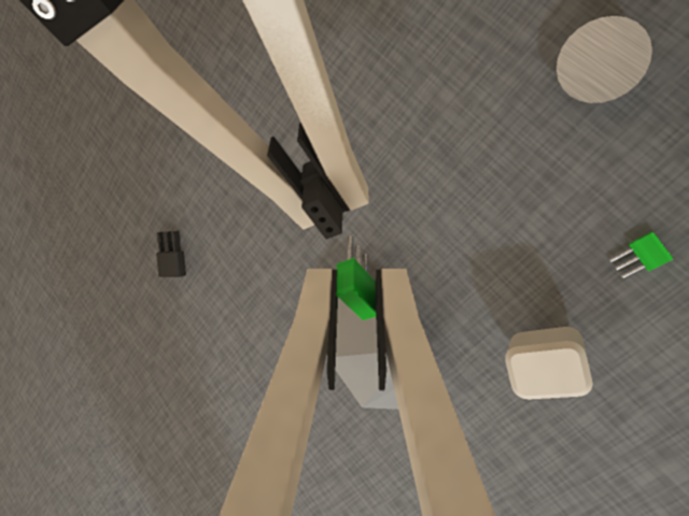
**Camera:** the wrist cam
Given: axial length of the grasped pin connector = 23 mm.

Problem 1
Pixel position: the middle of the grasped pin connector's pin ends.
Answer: (358, 246)
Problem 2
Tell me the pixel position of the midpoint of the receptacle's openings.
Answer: (322, 220)
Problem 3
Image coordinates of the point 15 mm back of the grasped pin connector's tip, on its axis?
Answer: (358, 283)
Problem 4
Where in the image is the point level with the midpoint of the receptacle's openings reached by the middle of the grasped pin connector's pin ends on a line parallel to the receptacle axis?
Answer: (358, 226)
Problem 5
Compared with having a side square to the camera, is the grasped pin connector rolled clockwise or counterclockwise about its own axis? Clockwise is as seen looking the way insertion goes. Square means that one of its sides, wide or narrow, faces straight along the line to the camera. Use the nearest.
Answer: Counterclockwise
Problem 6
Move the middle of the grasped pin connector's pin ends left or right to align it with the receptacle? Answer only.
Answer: Left
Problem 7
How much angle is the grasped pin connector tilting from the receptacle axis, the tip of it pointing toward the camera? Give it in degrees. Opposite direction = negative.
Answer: +4
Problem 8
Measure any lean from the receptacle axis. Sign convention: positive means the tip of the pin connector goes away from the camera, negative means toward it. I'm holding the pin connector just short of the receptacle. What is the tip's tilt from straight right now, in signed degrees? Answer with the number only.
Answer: -4
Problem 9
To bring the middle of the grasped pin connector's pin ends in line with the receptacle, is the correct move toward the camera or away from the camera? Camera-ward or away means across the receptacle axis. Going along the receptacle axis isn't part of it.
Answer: Toward
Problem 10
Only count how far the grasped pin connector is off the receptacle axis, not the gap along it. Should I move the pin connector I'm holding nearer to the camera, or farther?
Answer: I should move it nearer.
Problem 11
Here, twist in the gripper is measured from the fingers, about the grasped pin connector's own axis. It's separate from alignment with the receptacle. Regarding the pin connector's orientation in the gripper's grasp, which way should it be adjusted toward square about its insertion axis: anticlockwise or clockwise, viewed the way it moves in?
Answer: Clockwise
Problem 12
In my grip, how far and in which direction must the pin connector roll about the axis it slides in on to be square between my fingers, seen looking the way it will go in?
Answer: 29° clockwise
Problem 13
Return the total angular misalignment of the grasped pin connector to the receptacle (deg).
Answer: 4
